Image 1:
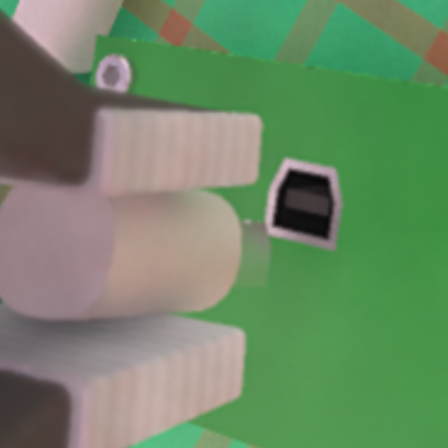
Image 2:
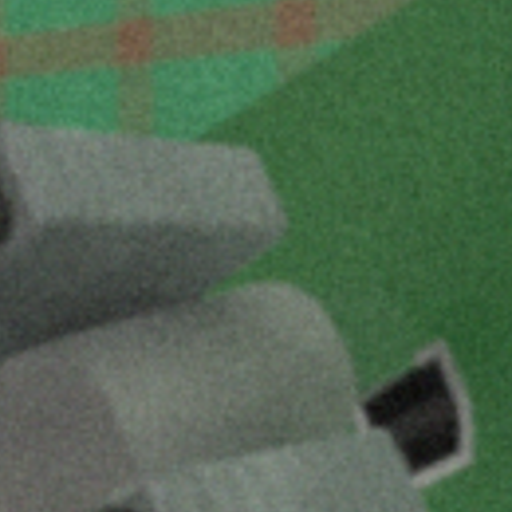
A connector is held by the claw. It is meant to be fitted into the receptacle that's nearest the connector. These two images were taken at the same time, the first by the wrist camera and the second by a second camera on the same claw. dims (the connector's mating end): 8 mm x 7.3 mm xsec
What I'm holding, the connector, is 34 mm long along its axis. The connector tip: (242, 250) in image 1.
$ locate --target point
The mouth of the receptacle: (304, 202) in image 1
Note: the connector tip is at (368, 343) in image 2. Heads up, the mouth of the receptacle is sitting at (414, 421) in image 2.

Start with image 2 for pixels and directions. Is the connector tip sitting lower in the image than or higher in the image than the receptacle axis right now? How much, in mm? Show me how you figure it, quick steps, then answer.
Tip at (368, 343), receptacle at (414, 421)
Gap along the axis ≈ 7.6 mm
Pushed straight in, it lands at (419, 338)
Its miss has a component of 82.0 px up in the image
Scale that way ≈ 12.21 px/mm
Offset = 82.0 / 12.21 = 6.7 mm
So: Higher, 6.7 mm

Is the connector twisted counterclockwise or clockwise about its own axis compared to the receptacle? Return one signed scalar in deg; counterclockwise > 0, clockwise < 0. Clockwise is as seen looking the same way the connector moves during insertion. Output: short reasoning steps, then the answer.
Across its tip, its midline runs from (344, 303) to (391, 383)
Matched to the receptacle, that would run from (347, 301) to (388, 385)
So it's rolled about 5° counterclockwise
So: 5

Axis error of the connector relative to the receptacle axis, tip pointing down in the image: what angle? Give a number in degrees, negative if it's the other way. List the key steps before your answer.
Tip at (368, 343)
30 mm back along its center line: (92, 447)
If it were straight, that would be at (86, 370)
The difference has a component of 77.4 px down in the image
At about 17.08 px/mm, that's 77.4 / 17.08 = 4.5 mm
Its rear end leans asin(4.5 / 30) = 9° that way, so its tip points up in the image
So: -9

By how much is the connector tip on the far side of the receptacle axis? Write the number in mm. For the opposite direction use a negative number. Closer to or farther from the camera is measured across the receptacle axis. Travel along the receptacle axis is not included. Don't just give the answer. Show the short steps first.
Image 2: tip at (368, 343), receptacle at (414, 421)
Image 1: tip at (242, 250), receptacle at (304, 202)
Let g be the gap along the axis, d the offset away from image 2's camera, and s the offset downward in image 2
s ≈ -6.7 mm
In image 2 it looks 2.5 mm out along the axis: 0.53 g + 0.85 d + 0.04 s = 2.5
In image 1 it looks 8.1 mm out along the axis: 0.51 g - 0.71 d - 0.48 s = 8.1
Solving: g = 7.6 mm, d = -1.5 mm
So: -1.5
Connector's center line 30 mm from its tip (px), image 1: (81, 245)
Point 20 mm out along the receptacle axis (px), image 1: (210, 214)
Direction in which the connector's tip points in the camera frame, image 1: [0.34, 0.19, 0.92]
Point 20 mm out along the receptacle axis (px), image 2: (264, 451)
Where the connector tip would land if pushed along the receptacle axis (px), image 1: (275, 244)

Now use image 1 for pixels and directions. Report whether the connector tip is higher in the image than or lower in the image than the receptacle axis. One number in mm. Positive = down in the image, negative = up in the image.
4.6
